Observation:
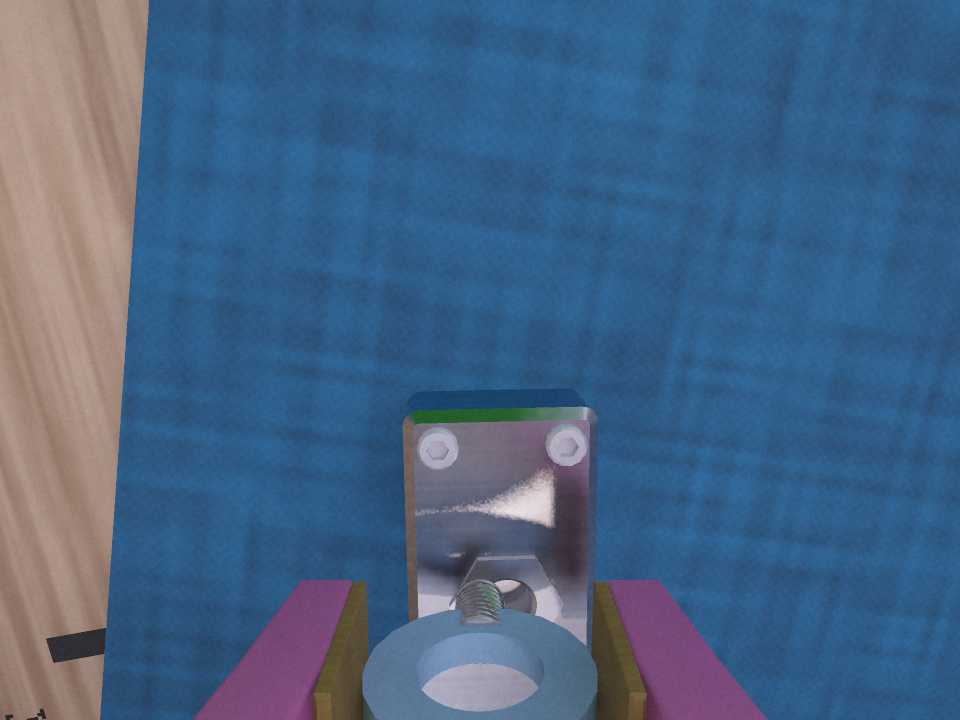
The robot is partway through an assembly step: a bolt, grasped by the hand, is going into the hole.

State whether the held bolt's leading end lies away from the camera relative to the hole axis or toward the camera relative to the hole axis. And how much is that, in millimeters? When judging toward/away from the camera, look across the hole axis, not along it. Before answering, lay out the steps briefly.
Tip at (480, 600), hole at (507, 606)
Gap along the axis ≈ 0.3 mm
Pushed straight in, it lands at (480, 599)
Its miss has a component of 9.9 px toward the camera
Scale that way ≈ 5.68 px/mm
Offset = 9.9 / 5.68 = 1.7 mm
Answer: toward, 1.7 mm
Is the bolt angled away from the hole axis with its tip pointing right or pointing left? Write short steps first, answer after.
Tip at (480, 600)
20 mm back along its center line: (480, 677)
If it were straight, that would be at (486, 677)
The difference has a component of 6.8 px left
At about 7.49 px/mm, that's 6.8 / 7.49 = 0.9 mm
Its rear end leans asin(0.9 / 20) = 3° that way, so its tip points right
Answer: right
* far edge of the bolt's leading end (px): (482, 622)
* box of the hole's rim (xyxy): [481, 582, 532, 629]
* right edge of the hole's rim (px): (532, 602)
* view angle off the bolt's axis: 29°
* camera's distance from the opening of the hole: 12.2 cm
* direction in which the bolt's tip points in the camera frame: [0.00, -0.18, 0.98]
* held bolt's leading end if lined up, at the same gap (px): (507, 606)
